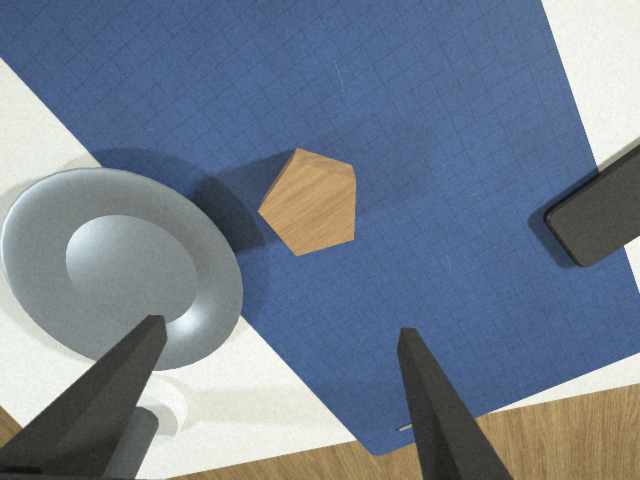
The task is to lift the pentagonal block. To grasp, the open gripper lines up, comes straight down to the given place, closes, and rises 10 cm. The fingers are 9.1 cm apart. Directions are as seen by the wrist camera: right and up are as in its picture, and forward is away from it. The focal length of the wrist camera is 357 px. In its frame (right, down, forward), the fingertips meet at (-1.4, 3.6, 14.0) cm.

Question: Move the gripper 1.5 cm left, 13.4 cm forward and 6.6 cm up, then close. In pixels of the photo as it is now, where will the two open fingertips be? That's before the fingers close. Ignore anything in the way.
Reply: (221, 198) and (340, 204)

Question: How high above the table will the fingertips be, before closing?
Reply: 1.8 cm

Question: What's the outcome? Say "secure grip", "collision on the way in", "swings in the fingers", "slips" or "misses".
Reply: collision on the way in

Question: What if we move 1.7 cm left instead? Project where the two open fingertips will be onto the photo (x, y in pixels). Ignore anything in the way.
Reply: (121, 327) and (355, 338)

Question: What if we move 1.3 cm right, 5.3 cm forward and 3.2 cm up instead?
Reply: (233, 243) and (401, 253)

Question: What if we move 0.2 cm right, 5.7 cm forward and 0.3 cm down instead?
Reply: (215, 306) and (380, 315)

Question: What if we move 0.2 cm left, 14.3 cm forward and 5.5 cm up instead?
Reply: (240, 213) and (355, 219)
